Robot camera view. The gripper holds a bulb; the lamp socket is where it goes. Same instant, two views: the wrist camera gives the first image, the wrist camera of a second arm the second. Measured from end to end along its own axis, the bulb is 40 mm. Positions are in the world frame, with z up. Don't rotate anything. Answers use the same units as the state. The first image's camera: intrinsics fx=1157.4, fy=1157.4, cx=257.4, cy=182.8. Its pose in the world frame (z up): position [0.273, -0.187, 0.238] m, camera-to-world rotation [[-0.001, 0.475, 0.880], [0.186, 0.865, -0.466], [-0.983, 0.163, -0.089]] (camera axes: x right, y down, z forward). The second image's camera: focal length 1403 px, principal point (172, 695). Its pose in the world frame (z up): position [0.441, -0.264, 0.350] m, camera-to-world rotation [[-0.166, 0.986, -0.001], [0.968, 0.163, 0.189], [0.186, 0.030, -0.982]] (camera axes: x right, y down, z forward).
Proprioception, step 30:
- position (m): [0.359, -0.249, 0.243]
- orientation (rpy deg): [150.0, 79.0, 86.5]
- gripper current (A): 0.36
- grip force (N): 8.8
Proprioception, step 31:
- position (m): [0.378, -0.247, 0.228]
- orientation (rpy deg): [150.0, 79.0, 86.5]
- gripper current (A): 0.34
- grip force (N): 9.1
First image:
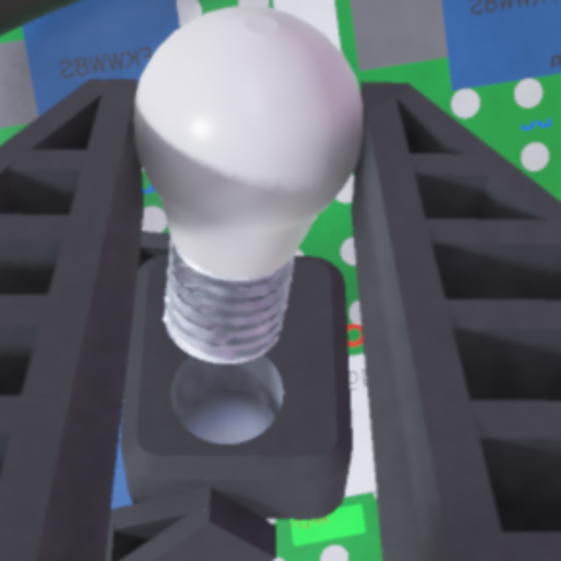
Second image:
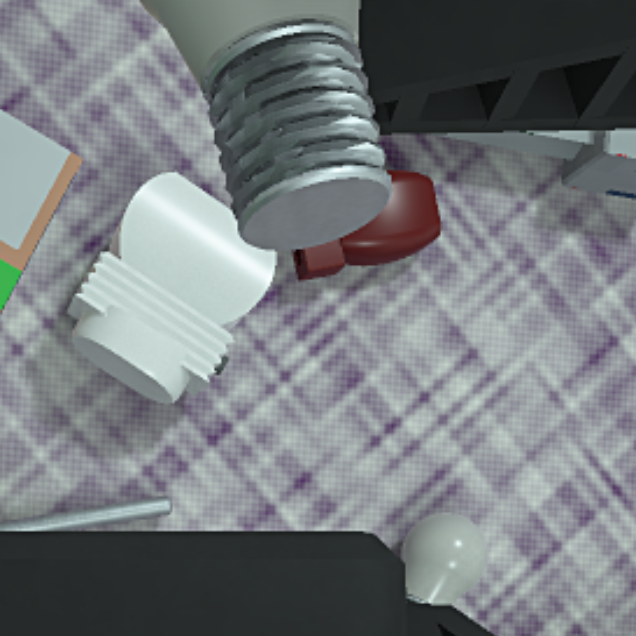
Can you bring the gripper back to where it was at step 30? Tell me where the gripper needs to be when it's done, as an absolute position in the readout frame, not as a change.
[0.359, -0.249, 0.243]
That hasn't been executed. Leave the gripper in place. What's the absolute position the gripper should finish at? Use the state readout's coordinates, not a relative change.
[0.378, -0.247, 0.228]
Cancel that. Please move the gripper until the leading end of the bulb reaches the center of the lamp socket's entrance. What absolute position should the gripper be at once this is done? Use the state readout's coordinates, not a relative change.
[0.407, -0.248, 0.228]
